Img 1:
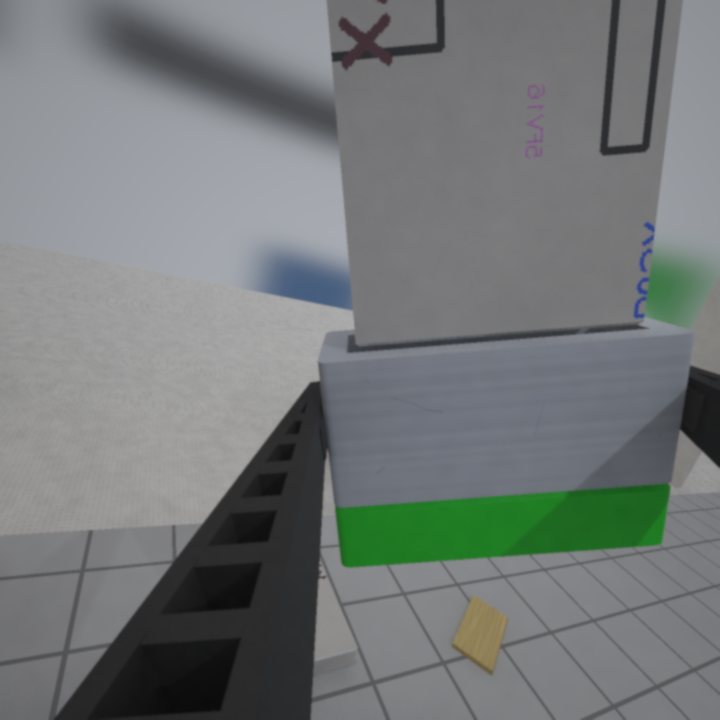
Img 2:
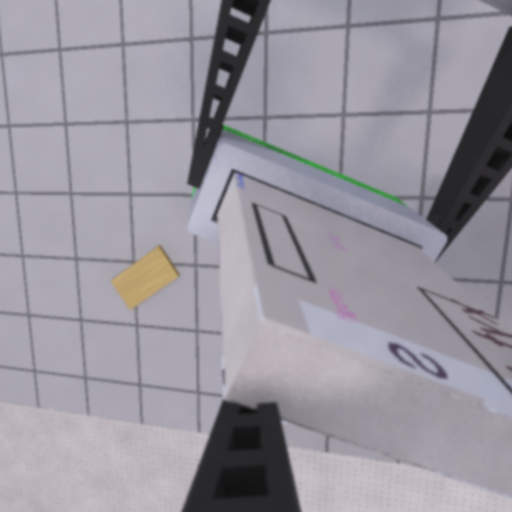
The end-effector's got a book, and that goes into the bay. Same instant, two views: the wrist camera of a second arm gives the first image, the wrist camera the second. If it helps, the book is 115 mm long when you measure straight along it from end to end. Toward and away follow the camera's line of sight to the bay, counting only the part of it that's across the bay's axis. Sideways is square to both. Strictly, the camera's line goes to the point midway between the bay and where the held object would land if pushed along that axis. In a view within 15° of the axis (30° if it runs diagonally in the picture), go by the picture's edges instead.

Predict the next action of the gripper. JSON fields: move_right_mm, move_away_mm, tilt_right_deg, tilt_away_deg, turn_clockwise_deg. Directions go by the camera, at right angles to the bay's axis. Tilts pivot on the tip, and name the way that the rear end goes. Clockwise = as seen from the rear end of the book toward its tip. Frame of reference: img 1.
{"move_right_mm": -0.9, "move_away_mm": 1.1, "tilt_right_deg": 0, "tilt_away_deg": 0, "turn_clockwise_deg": 0}
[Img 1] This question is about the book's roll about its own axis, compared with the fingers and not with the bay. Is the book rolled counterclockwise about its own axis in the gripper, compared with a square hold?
no
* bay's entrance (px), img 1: [485, 332]
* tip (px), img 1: [489, 329]
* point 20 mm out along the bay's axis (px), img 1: [486, 251]
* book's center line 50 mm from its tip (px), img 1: [491, 105]
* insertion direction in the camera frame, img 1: [0.08, 0.95, 0.29]
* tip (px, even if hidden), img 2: [318, 230]
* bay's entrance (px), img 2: [317, 233]
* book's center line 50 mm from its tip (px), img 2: [351, 283]
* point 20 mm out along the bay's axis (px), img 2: [328, 252]
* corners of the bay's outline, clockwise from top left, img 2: [231, 168], [423, 246], [396, 293], [210, 220]
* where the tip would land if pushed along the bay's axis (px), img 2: [318, 229]
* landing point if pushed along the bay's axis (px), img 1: [489, 333]
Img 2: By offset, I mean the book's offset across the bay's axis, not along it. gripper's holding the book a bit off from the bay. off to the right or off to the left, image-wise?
to the right
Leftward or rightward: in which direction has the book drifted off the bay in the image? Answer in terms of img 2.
Rightward
